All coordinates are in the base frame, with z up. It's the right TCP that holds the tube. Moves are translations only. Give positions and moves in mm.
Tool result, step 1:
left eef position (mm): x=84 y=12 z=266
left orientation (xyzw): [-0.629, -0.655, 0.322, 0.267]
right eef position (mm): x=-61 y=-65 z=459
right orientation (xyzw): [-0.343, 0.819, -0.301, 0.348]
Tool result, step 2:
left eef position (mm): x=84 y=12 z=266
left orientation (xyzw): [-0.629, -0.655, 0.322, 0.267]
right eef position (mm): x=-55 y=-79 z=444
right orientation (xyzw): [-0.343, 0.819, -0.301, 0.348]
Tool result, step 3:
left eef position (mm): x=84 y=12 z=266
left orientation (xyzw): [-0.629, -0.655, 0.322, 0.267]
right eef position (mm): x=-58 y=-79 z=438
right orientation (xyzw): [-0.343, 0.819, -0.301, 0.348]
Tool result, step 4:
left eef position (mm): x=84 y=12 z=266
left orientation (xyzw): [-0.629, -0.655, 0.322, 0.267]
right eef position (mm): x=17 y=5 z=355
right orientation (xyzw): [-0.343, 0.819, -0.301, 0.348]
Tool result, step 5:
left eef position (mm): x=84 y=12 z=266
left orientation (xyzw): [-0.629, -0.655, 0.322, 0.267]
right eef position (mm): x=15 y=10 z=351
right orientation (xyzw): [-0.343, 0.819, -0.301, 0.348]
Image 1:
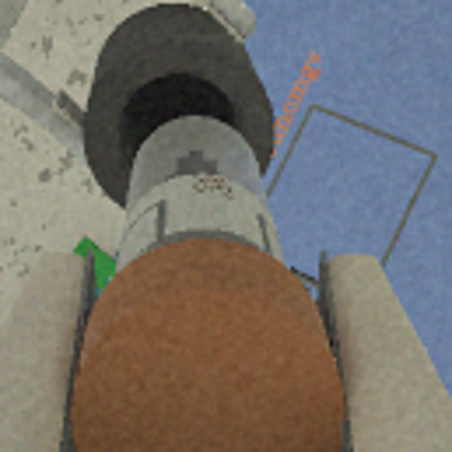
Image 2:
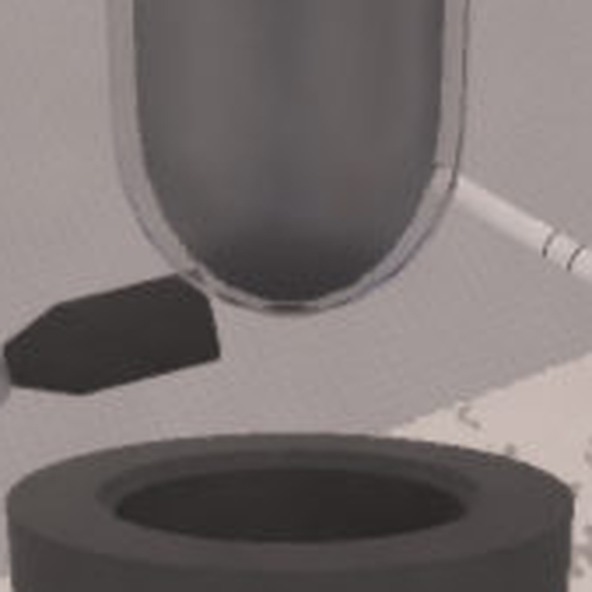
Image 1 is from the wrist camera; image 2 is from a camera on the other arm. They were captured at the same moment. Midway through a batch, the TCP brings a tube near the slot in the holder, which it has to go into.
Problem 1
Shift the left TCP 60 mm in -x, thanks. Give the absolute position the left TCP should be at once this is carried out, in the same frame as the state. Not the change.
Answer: x=24 y=12 z=266
